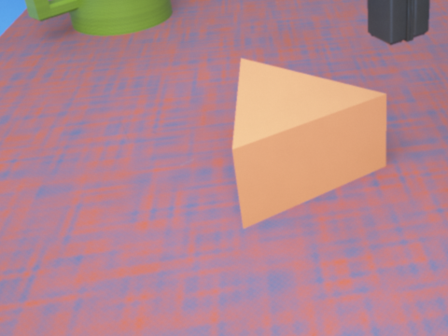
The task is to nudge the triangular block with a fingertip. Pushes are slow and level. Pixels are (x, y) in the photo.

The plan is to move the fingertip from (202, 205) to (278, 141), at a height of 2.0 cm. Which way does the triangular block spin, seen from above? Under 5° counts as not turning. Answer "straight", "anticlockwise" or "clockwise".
anticlockwise
